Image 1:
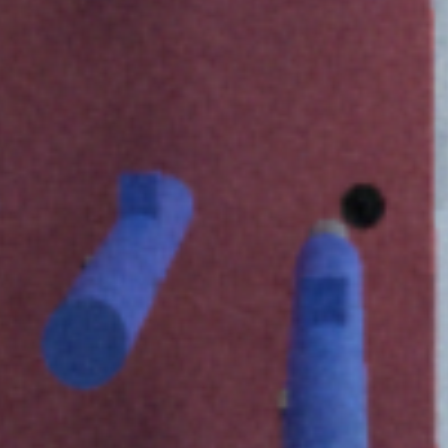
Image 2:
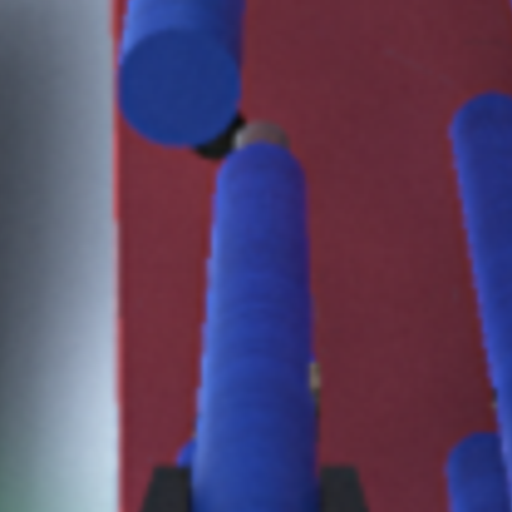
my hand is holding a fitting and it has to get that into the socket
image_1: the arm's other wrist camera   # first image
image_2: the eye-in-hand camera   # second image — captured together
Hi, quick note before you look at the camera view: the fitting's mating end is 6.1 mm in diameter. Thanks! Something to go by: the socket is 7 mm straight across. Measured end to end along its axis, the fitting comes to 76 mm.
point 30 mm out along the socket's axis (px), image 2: (203,298)
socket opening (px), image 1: (362,206)
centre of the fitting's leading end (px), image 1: (327,238)
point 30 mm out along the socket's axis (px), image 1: (367,255)
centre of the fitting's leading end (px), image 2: (262,149)
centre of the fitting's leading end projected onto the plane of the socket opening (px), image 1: (327,225)
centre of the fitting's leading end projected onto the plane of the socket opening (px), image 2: (263,107)
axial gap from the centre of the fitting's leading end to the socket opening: 0.87 cm
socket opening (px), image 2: (214,130)
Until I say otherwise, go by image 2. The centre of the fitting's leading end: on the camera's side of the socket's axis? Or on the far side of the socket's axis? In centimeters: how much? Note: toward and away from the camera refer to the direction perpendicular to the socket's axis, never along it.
camera's side, 0.30 cm
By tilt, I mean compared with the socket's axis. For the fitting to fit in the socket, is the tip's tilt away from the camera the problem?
Yes
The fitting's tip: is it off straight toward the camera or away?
Away, by 8°.
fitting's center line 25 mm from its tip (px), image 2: (260,256)
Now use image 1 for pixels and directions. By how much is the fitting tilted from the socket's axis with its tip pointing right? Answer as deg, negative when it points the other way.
0
